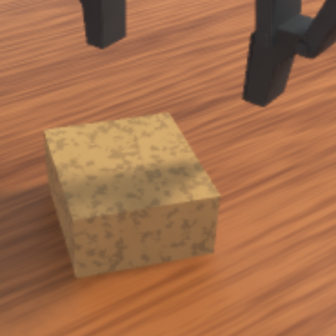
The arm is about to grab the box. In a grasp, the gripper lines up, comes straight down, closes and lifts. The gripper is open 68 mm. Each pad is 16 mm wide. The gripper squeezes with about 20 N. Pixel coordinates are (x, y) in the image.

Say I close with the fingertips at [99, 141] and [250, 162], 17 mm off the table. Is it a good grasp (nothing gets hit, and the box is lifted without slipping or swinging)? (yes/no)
no
